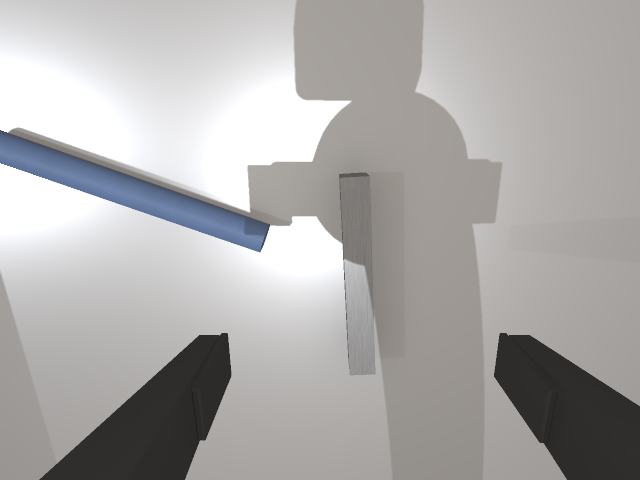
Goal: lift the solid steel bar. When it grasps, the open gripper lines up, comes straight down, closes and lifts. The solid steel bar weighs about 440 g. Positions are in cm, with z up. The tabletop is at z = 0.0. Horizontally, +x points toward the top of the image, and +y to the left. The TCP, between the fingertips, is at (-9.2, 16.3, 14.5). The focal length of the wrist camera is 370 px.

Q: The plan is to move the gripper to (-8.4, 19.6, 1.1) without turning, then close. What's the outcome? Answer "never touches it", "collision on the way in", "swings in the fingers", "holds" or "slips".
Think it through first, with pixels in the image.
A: Open fingertips: (232, 226) and (356, 225)
Their height above the table: 1.1 cm
Way in: a finger hits the solid steel bar at (360, 241).
Answer: collision on the way in

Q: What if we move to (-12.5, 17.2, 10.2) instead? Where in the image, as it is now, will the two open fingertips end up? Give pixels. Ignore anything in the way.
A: (239, 365) and (422, 366)

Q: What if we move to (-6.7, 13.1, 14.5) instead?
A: (334, 279) and (621, 278)

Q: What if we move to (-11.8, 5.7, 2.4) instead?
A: (447, 284) and (577, 284)

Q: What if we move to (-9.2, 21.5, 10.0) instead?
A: (135, 293) and (325, 292)

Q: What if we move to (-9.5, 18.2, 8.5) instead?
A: (221, 286) and (395, 286)

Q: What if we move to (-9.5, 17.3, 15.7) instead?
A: (183, 388) and (475, 389)

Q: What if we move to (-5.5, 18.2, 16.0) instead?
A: (123, 256) and (461, 254)
